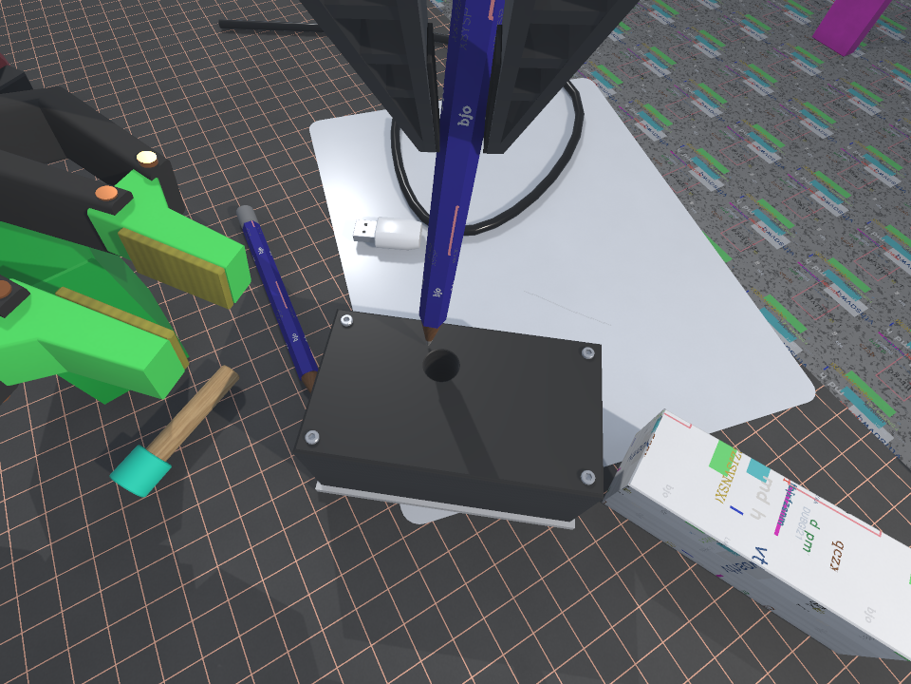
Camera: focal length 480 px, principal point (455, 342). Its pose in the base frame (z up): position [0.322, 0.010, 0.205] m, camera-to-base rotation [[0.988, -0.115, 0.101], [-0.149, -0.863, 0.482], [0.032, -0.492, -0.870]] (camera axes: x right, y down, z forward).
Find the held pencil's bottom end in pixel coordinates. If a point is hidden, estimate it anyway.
(428, 344)
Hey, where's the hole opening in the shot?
(441, 365)
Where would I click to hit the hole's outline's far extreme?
(441, 349)
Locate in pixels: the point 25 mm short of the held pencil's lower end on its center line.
(434, 307)
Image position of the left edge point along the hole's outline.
(423, 365)
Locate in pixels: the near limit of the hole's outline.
(441, 381)
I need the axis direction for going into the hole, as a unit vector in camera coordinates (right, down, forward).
[-0.03, 0.49, 0.87]
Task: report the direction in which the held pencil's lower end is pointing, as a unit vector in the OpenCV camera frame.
[-0.12, 0.49, 0.86]
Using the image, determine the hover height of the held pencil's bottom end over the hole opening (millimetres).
1.2
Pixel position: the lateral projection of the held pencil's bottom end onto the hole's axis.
(441, 363)
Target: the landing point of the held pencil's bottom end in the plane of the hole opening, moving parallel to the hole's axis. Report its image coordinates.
(428, 346)
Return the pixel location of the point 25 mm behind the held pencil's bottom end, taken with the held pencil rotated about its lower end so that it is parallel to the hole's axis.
(426, 306)
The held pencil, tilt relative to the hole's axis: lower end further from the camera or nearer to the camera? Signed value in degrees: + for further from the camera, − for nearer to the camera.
0
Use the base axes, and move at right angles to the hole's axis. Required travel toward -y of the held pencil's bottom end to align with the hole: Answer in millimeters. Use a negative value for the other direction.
8.3
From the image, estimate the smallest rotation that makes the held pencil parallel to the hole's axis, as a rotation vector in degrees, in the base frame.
[-1, -5, 0]
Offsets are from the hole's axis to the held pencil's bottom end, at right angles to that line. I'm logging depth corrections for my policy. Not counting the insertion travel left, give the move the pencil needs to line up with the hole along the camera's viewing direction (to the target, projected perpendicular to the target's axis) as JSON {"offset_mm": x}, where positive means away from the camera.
{"offset_mm": -7.8}
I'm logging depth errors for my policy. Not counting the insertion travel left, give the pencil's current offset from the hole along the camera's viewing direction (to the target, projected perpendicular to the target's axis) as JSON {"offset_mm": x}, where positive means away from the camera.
{"offset_mm": 7.8}
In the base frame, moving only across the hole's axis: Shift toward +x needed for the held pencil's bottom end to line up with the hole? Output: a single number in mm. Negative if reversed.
3.7
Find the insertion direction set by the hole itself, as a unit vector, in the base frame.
[0.00, 0.00, -1.00]
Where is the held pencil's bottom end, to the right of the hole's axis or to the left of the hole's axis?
left
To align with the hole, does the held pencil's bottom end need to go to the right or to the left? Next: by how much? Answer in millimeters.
4.7 mm right
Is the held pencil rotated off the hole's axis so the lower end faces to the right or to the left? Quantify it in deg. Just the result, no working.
5° left
